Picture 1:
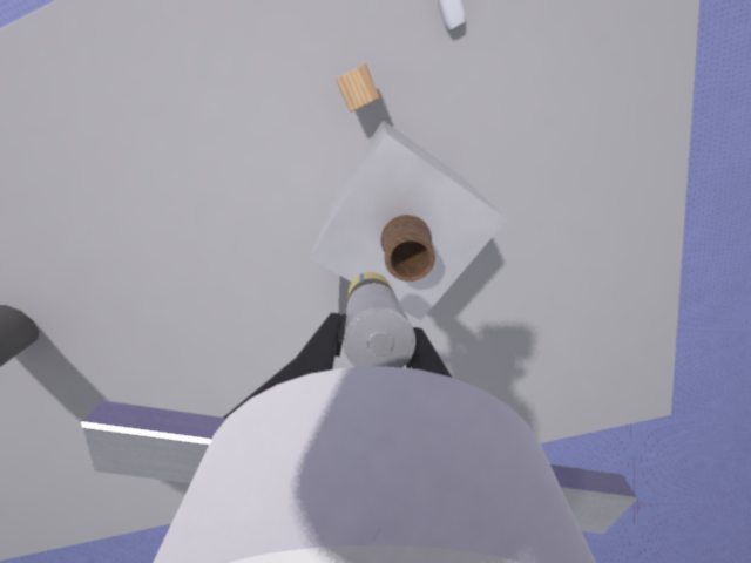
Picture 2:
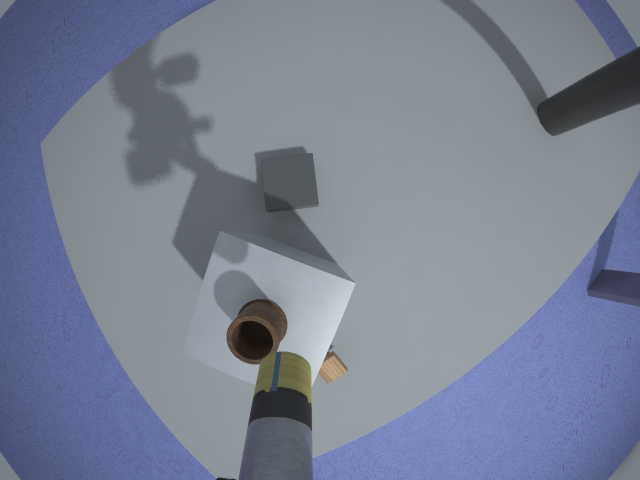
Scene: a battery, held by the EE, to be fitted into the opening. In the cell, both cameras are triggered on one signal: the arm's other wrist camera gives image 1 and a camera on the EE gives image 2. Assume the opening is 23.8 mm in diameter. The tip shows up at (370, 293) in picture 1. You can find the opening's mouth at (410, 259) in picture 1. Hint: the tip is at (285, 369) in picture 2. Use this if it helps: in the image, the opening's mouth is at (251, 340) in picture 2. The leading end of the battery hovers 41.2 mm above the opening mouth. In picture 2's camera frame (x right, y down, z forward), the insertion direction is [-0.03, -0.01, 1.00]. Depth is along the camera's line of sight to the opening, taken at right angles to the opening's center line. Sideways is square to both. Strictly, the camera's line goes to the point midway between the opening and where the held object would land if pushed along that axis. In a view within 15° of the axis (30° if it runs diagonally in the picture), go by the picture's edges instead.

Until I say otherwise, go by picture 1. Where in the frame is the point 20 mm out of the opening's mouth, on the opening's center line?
(413, 274)
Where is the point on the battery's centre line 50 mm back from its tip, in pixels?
(375, 323)
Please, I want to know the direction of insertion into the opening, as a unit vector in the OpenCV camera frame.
[0.00, -0.47, 0.88]
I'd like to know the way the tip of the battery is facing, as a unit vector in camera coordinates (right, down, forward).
[-0.06, -0.17, 0.98]
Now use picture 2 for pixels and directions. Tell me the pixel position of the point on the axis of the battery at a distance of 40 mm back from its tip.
(277, 456)
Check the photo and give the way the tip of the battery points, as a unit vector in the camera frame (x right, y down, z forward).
[-0.03, -0.32, 0.95]
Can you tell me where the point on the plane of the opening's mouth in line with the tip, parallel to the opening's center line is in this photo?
(292, 335)
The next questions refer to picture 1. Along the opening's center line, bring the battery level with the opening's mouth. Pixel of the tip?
(371, 258)
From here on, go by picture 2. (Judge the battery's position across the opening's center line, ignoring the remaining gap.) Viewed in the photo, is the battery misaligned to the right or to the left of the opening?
Right
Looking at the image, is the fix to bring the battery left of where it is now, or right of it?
The fix is to bring it left.
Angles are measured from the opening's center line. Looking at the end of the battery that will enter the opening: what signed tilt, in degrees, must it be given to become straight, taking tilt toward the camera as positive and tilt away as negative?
-17°
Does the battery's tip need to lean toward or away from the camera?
It needs to lean away from the camera.
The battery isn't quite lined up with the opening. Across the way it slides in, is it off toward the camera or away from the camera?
toward
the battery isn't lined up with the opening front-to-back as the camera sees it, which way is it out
forward, toward the camera
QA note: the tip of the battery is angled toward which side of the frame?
Left
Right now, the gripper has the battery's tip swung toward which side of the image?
Left
